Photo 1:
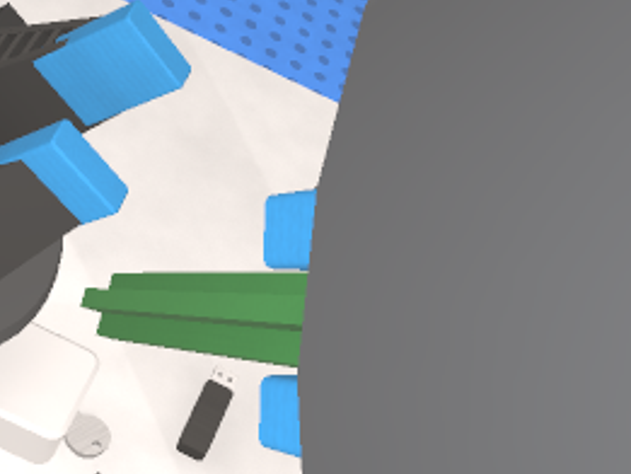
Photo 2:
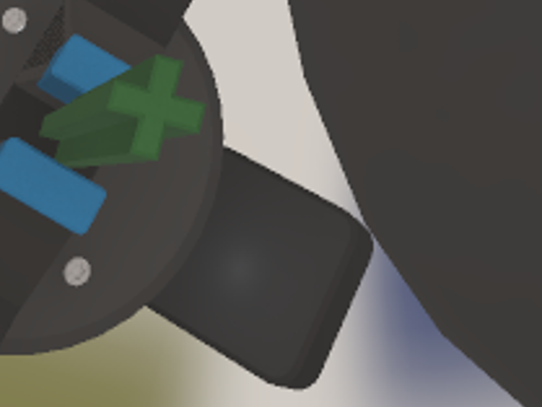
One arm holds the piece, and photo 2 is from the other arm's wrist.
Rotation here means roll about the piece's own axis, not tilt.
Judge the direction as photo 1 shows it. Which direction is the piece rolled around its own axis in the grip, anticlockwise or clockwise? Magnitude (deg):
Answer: 14.9° clockwise

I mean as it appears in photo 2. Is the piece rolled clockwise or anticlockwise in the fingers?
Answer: anticlockwise

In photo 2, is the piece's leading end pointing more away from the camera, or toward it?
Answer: toward

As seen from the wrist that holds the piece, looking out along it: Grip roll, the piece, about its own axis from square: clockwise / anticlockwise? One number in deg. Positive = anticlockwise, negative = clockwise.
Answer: -14.9

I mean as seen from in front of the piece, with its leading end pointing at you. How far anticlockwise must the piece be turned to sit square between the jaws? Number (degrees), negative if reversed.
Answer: -14.9
